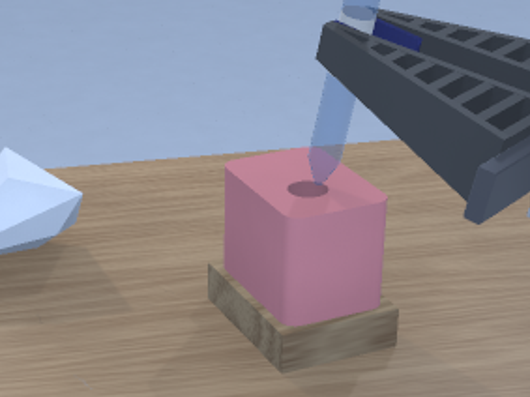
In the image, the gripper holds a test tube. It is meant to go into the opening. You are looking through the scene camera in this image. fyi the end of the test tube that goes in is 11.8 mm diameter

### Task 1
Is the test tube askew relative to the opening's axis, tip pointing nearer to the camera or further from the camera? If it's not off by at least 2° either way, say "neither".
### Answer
further
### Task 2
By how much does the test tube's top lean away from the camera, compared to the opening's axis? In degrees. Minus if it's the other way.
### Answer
-6.5
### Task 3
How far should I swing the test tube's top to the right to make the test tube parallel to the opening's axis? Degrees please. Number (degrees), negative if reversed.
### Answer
-9.5
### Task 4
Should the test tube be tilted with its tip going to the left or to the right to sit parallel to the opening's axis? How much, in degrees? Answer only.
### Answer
right, 9.5°
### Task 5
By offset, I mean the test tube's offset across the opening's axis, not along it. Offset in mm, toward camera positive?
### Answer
-4.4 mm
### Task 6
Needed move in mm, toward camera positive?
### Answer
4.4 mm
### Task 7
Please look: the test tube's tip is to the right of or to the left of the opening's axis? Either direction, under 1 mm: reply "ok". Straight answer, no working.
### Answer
right
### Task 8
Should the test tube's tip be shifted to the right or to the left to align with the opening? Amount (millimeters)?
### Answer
left, 3.7 mm
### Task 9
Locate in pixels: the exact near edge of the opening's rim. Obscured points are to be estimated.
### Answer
[307, 197]
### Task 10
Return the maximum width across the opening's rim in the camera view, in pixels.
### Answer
41 px
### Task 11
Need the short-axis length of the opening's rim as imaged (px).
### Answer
17 px
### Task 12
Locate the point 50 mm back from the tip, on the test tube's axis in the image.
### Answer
[347, 58]
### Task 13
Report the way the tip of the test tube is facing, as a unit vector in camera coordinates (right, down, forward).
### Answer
[-0.12, 0.79, 0.60]
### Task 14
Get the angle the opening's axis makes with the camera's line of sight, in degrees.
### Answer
66.4°
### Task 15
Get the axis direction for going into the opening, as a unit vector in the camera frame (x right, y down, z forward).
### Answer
[0.03, 0.87, 0.49]
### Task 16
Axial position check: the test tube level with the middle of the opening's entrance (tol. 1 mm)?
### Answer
yes
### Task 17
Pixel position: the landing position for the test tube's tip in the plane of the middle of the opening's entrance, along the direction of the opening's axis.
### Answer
[318, 184]
